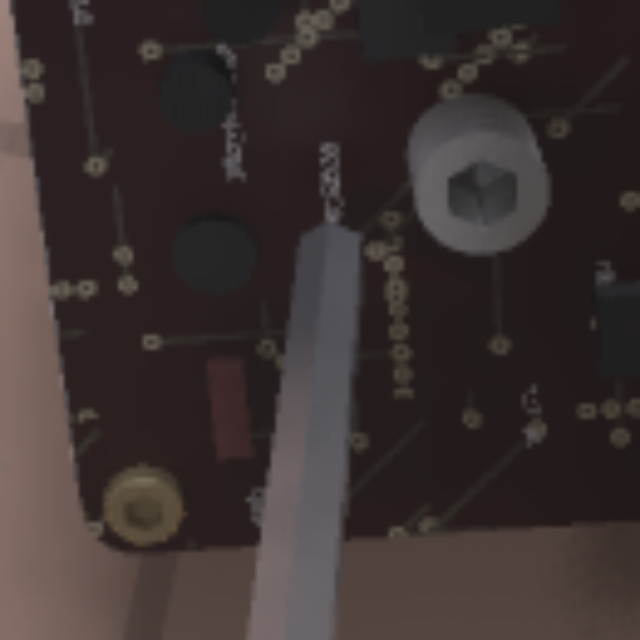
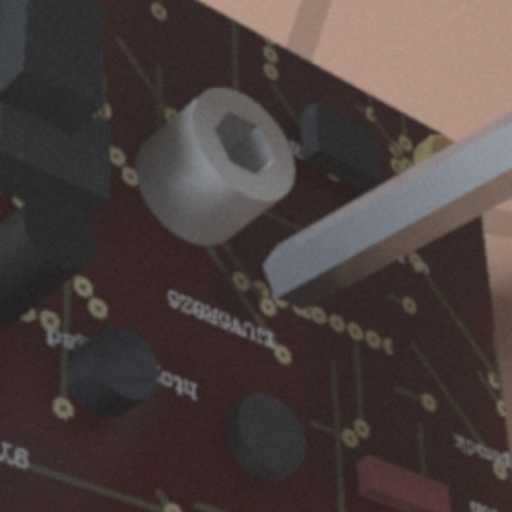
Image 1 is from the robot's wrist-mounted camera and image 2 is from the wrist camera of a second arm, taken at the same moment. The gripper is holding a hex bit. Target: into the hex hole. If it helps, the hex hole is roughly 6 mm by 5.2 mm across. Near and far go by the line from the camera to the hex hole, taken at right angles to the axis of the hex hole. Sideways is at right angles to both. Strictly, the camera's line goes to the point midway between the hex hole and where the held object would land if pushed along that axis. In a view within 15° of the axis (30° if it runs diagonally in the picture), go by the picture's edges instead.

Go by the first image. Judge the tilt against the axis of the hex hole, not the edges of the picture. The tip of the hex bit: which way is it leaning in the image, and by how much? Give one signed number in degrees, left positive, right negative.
-6°

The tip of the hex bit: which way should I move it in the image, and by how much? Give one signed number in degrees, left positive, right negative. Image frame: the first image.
6°

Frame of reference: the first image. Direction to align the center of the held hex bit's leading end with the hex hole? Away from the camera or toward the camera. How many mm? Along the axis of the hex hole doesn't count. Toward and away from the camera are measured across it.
Toward, 2.2 mm

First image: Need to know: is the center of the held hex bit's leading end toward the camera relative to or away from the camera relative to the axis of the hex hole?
Away

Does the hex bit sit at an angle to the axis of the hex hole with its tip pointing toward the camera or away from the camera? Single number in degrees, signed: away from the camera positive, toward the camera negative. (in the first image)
-1

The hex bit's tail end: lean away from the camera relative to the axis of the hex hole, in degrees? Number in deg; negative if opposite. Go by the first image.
1
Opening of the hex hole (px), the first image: (482, 194)
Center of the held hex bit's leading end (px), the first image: (332, 249)
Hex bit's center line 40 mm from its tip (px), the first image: (297, 591)
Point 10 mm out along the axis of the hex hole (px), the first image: (499, 257)
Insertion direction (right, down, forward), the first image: [0.04, -0.33, 0.94]
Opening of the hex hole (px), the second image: (244, 143)
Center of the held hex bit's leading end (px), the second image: (287, 279)
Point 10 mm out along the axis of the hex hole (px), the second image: (328, 76)
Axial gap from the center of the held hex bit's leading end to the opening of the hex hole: 0.4 mm
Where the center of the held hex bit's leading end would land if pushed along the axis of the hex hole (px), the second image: (284, 281)
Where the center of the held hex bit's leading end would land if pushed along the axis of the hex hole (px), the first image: (331, 246)

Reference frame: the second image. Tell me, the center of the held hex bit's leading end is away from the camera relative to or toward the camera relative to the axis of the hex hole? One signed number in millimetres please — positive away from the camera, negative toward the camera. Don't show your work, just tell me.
-6.6

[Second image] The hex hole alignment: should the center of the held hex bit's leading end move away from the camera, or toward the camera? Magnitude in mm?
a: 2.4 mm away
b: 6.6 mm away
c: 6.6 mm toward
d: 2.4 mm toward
b
